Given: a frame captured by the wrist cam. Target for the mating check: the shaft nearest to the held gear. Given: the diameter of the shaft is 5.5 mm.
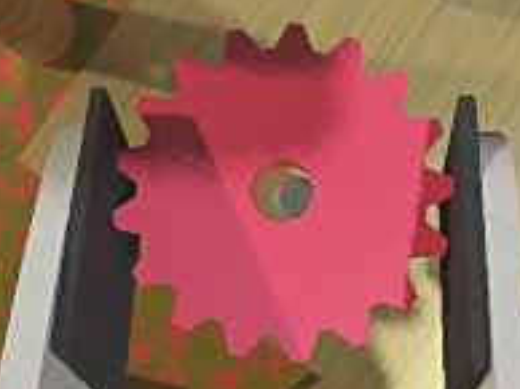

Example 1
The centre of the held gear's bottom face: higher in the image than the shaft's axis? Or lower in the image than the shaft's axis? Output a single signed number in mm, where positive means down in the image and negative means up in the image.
1
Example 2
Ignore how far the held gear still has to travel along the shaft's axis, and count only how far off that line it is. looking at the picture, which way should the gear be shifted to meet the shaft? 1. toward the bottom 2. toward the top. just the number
2
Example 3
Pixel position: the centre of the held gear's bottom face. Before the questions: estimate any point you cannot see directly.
(287, 196)
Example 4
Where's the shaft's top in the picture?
(296, 197)
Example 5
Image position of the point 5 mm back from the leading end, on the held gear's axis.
(284, 192)
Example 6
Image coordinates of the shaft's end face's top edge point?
(296, 180)
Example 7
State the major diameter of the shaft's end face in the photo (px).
34 px
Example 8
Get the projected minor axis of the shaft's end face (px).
33 px
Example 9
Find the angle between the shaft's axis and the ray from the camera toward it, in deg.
4.2°
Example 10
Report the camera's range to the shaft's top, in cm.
12.1 cm
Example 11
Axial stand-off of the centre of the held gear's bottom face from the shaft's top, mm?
Hard to tell from nearly end-on: probably 21 to 34 mm. A side view would settle it.
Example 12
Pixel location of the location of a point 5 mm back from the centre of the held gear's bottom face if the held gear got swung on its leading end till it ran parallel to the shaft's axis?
(283, 193)
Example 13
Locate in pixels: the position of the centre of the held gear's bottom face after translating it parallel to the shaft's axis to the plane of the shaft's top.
(300, 205)
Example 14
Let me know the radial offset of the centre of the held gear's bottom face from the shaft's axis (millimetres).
1 mm
